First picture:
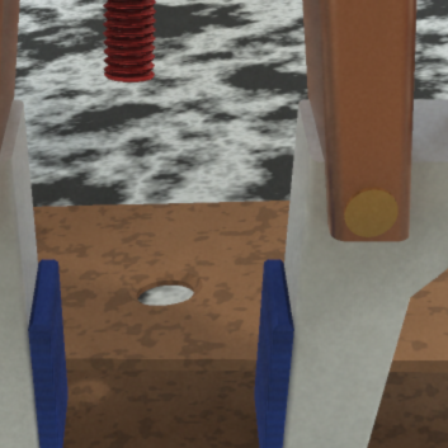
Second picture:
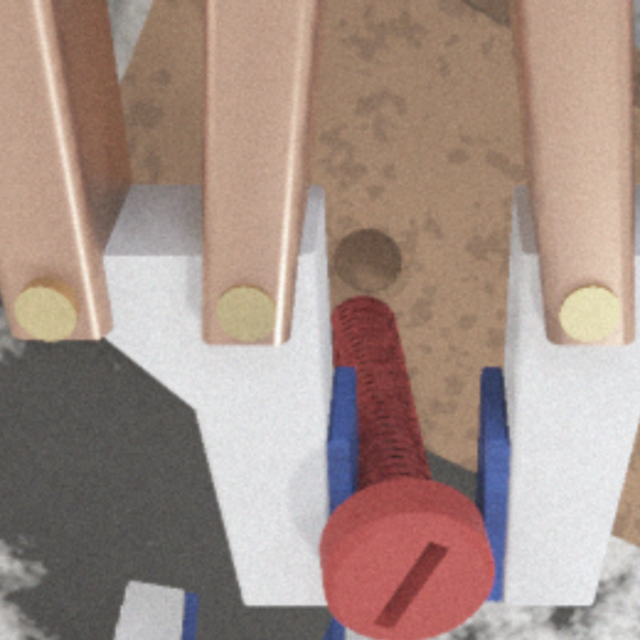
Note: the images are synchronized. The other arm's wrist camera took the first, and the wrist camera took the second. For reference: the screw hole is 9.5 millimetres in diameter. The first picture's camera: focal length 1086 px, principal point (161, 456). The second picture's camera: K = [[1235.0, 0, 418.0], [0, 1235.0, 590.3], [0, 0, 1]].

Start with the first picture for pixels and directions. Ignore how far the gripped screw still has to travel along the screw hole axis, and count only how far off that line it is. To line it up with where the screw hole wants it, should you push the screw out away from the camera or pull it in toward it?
Pull in

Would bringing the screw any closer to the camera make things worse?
No

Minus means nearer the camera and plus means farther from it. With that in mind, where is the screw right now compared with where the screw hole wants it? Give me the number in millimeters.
+8.7 mm

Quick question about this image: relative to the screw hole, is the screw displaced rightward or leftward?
It's displaced leftward.

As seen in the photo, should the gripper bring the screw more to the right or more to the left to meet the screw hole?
It should bring it more to the right.

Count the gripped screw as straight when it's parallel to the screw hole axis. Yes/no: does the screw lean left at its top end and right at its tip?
no
